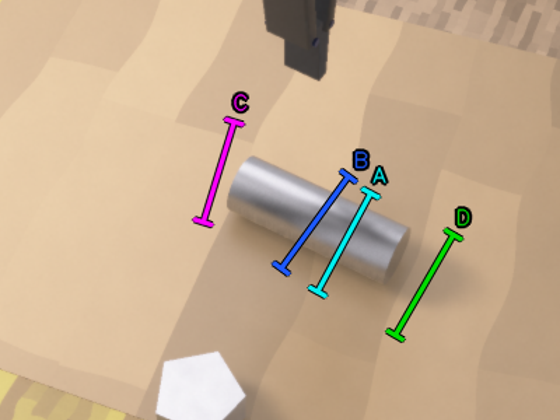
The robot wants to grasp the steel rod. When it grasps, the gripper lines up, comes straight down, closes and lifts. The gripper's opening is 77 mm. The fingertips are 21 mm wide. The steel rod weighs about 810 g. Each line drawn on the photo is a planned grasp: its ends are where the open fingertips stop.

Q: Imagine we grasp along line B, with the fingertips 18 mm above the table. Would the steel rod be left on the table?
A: No.
